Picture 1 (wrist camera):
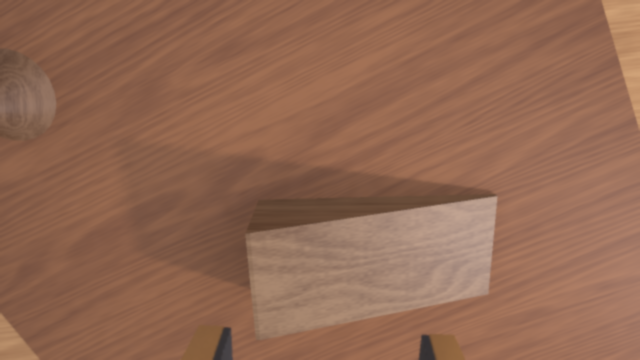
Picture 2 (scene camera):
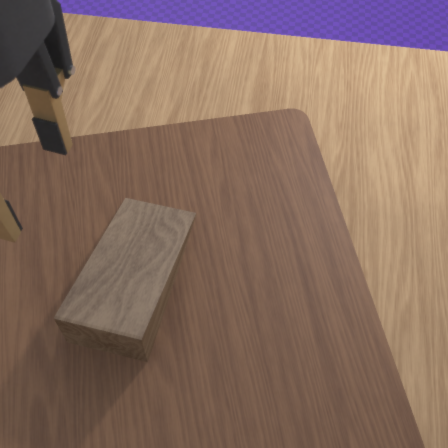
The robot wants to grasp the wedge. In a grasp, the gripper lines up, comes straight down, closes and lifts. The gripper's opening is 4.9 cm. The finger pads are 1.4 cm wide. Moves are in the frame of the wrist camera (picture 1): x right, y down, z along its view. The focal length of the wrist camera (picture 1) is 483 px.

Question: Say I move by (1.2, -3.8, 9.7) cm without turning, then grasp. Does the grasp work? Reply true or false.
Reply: false
